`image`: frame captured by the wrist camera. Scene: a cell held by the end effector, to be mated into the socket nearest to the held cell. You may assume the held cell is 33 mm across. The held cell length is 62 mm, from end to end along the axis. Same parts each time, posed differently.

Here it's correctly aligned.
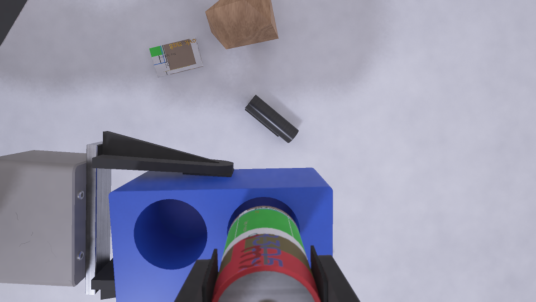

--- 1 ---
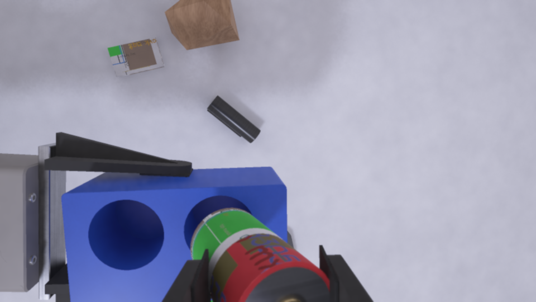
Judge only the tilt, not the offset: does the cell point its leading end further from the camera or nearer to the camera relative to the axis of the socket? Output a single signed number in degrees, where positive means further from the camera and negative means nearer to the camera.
1

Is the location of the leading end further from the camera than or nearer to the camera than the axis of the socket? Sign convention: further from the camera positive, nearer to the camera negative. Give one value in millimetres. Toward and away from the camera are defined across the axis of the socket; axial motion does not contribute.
-0.3

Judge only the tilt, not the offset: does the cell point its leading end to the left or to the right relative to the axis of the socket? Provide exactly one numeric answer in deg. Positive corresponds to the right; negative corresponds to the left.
-16

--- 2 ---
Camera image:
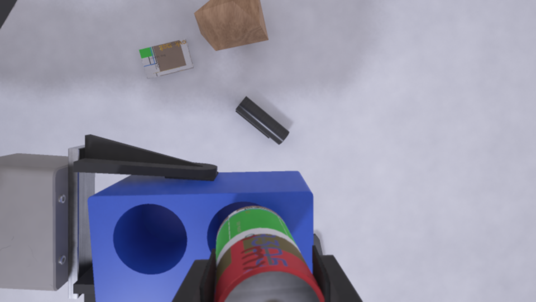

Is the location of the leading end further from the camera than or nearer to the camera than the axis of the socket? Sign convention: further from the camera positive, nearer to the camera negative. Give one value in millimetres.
-2.5

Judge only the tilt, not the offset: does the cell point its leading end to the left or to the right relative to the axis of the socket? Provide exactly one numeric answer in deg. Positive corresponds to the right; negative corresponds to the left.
-6

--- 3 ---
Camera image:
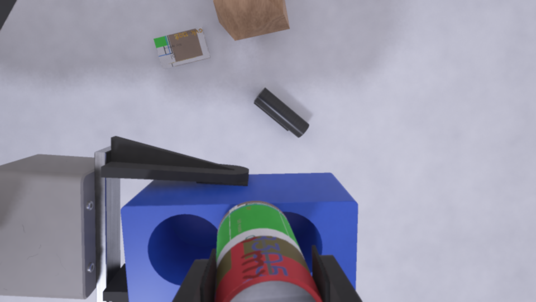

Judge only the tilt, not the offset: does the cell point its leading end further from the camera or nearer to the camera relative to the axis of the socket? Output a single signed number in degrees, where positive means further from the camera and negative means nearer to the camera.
-2

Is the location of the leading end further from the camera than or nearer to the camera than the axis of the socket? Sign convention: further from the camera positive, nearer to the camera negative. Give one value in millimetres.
-8.1

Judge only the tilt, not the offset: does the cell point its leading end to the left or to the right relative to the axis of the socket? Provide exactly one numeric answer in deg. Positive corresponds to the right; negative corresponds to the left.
-5

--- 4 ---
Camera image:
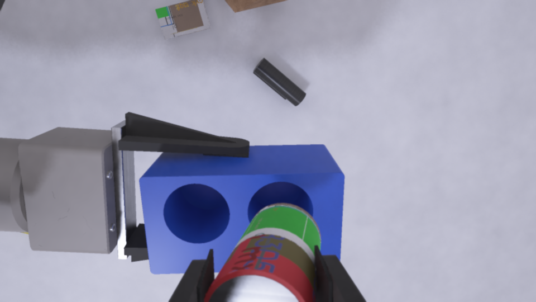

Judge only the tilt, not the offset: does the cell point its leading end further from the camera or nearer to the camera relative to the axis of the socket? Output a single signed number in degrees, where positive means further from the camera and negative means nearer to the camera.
9

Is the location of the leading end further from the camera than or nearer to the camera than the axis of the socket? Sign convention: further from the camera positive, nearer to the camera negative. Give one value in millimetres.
-2.7

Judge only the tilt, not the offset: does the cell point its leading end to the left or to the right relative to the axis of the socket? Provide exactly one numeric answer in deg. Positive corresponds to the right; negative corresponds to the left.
11

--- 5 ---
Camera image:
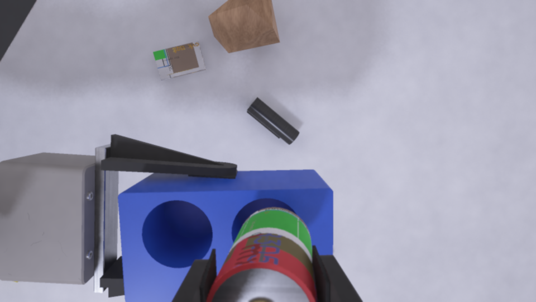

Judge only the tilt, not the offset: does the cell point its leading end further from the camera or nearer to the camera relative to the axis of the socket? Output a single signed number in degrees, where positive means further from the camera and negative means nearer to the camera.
2

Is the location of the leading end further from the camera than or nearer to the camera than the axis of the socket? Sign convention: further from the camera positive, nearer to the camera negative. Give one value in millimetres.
-1.4

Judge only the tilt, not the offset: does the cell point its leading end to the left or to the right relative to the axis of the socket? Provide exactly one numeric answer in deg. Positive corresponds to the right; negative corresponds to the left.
6

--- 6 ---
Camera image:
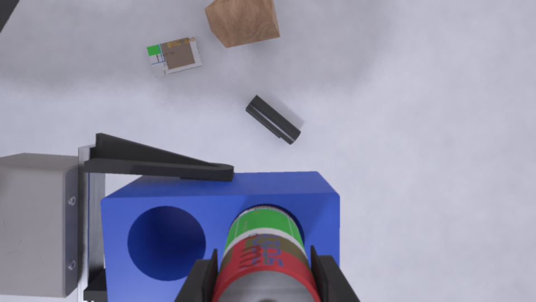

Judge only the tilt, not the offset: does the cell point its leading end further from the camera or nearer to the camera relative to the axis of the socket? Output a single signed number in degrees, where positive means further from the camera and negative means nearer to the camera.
0

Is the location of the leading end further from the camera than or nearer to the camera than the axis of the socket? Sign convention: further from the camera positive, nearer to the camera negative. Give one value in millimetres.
-0.2

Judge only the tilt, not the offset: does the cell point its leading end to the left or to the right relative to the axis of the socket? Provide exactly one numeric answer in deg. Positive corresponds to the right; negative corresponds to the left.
0

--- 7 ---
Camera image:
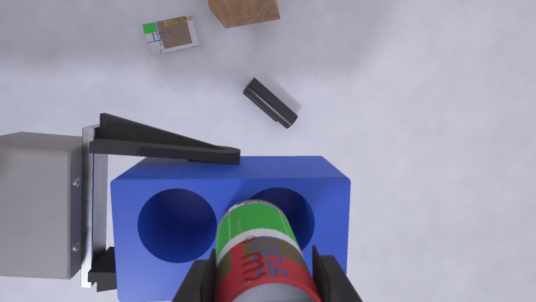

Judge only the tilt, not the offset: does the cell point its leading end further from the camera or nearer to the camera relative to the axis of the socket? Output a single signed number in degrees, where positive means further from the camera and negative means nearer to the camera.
-4

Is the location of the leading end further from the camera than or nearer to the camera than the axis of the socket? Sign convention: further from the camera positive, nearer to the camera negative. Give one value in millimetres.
1.4

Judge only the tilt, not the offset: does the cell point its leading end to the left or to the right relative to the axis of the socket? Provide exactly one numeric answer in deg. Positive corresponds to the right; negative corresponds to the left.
-3
